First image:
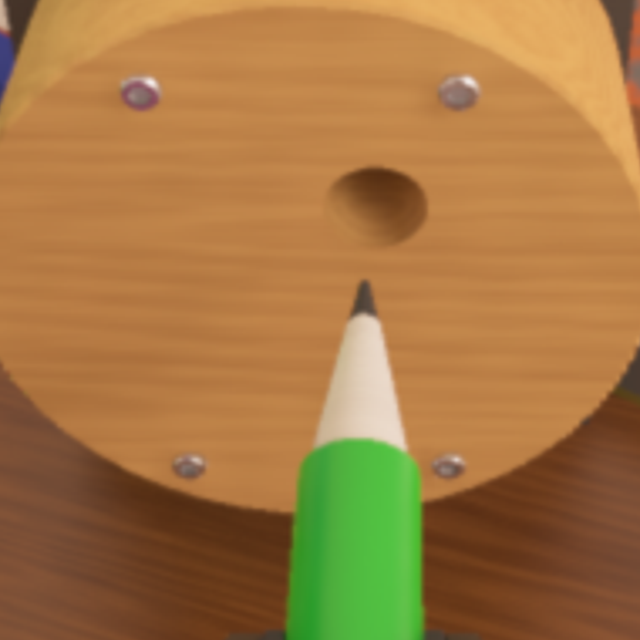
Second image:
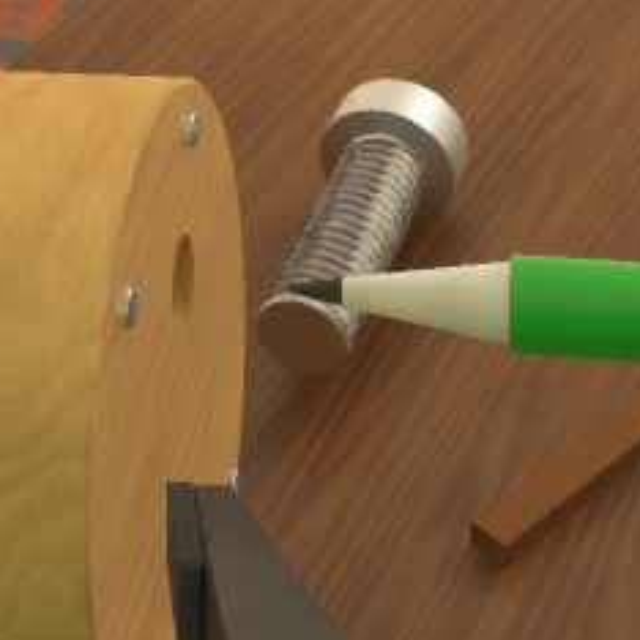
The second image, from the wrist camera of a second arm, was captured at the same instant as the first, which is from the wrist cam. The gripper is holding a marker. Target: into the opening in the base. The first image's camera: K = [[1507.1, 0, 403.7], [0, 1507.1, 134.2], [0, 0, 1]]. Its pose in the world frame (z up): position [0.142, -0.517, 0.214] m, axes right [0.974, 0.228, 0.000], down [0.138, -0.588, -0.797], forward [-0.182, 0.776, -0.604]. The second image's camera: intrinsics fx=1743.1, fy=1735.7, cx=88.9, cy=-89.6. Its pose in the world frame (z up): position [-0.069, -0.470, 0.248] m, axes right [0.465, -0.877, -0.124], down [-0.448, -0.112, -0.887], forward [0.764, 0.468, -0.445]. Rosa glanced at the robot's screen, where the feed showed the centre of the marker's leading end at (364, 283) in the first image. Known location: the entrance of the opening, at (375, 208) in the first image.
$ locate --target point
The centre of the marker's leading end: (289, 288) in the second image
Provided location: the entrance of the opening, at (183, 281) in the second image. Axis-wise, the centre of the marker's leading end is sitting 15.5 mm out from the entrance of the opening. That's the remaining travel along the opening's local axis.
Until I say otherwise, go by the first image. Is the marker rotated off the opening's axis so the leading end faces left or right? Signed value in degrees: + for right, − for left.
0
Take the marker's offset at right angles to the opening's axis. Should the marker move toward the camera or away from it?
away
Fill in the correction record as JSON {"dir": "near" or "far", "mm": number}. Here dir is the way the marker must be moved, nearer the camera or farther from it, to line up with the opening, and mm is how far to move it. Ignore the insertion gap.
{"dir": "far", "mm": 1.0}
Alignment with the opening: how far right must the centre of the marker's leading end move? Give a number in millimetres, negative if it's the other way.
1.1
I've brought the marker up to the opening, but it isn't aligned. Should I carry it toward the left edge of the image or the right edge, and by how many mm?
The right edge, 1.1 mm
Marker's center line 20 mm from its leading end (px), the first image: (361, 406)
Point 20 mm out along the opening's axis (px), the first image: (373, 315)
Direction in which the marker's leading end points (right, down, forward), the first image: [0.00, -0.60, 0.80]
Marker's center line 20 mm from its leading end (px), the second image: (434, 298)
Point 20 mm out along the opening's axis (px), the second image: (322, 291)
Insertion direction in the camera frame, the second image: [-0.96, -0.01, 0.28]
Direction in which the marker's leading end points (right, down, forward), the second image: [-0.96, -0.01, 0.28]
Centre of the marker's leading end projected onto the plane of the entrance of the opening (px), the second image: (181, 280)
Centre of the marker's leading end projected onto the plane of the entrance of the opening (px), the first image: (367, 202)
